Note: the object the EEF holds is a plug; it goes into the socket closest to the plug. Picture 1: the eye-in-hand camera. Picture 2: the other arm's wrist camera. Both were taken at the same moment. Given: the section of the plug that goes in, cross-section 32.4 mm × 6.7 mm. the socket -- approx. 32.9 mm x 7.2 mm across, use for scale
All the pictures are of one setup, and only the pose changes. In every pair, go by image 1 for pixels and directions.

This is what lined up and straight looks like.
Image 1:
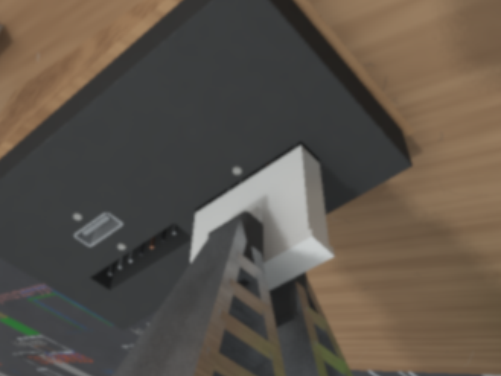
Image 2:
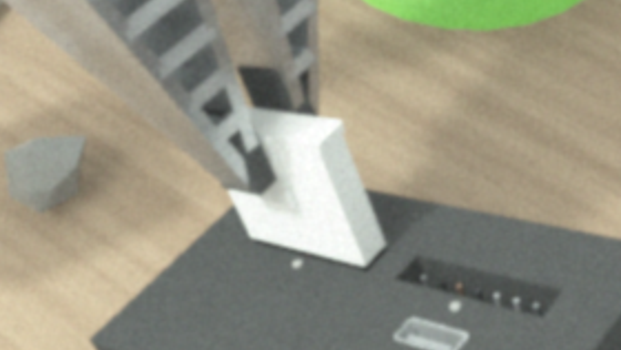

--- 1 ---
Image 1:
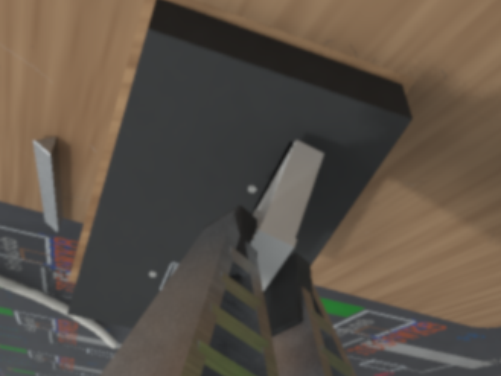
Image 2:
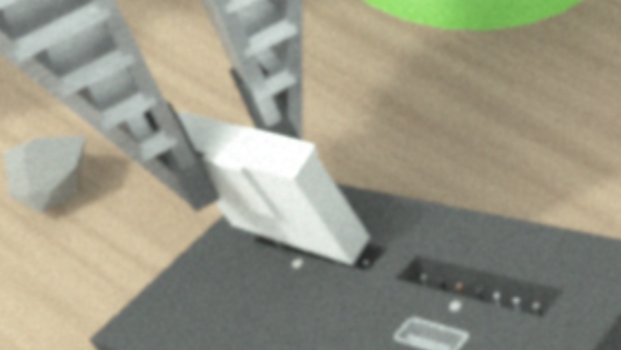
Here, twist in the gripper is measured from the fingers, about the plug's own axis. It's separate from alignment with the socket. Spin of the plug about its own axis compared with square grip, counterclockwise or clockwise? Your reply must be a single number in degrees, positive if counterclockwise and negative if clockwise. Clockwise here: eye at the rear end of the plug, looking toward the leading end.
30.3

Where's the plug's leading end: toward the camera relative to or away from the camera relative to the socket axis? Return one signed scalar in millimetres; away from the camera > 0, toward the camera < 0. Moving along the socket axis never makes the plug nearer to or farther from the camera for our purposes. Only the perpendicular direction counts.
-3.6
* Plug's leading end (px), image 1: [283, 191]
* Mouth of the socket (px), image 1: [276, 195]
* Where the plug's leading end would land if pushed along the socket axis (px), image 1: [282, 184]

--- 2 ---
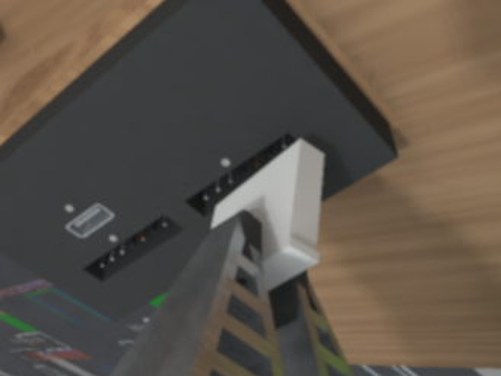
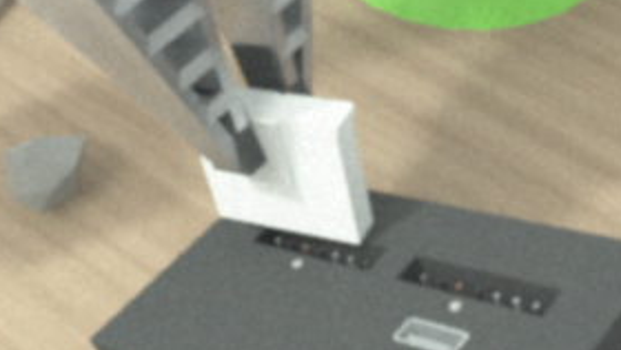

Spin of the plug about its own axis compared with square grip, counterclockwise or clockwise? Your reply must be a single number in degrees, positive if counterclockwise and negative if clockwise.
12.1

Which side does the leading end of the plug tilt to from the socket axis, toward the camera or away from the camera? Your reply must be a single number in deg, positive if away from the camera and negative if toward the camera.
-7.7

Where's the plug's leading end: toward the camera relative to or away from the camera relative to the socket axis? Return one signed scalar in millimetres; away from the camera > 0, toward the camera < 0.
-2.5
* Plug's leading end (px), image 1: [266, 180]
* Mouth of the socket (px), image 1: [243, 177]
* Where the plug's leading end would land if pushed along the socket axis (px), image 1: [266, 169]

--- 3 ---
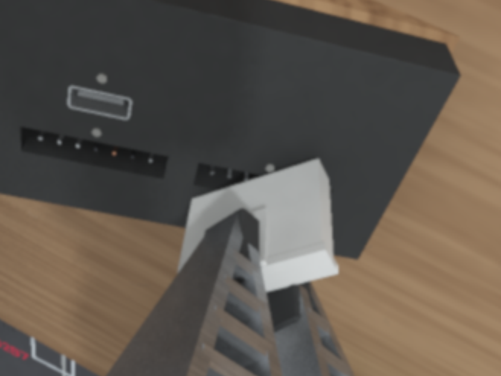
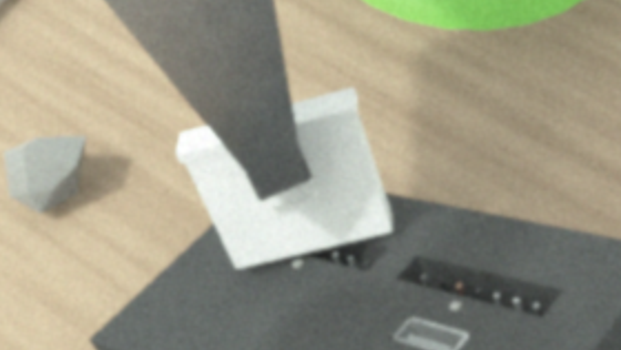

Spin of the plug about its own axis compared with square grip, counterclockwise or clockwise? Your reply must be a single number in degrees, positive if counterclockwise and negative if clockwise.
-15.4

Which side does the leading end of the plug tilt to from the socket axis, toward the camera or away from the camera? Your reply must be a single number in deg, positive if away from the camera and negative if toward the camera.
0.6

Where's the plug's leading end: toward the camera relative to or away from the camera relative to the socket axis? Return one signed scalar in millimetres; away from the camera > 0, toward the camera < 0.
-1.8
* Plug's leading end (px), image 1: [259, 188]
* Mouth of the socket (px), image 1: [263, 187]
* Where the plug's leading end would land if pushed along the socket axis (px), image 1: [259, 181]

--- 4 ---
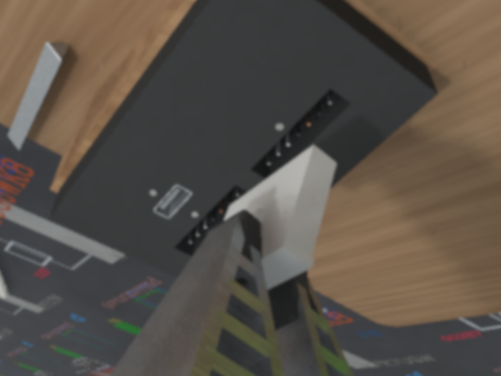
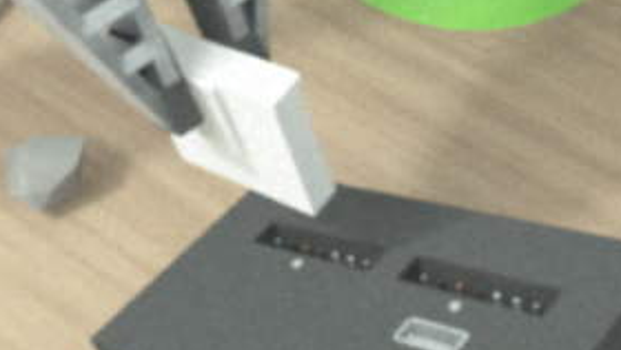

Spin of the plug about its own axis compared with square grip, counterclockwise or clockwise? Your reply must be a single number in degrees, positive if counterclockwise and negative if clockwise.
12.6

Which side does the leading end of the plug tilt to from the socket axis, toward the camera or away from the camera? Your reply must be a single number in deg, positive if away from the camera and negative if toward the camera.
-4.6

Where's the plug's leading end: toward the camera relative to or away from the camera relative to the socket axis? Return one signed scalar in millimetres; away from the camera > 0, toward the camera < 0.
-3.9
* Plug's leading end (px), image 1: [279, 184]
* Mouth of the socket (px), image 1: [298, 138]
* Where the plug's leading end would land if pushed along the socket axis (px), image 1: [277, 127]

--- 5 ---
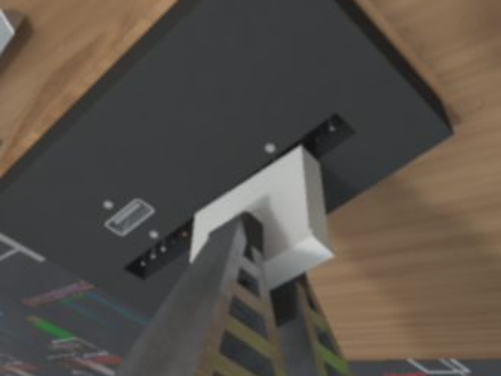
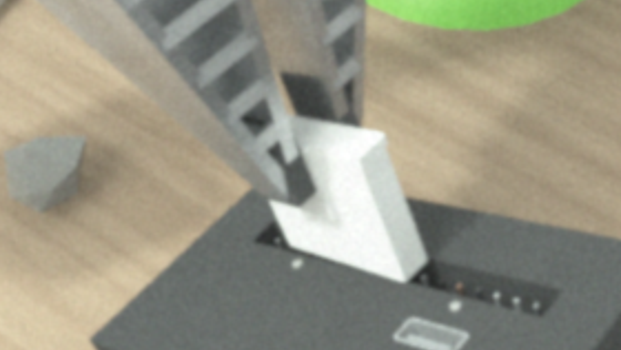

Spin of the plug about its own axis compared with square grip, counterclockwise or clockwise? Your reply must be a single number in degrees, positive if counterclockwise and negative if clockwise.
0.0

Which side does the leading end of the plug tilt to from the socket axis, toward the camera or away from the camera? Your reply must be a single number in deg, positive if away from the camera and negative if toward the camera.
0.4

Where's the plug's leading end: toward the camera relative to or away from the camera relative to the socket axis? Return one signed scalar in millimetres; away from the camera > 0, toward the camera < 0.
7.2
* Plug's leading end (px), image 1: [255, 188]
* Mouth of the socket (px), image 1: [289, 163]
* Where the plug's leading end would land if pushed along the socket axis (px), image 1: [255, 188]
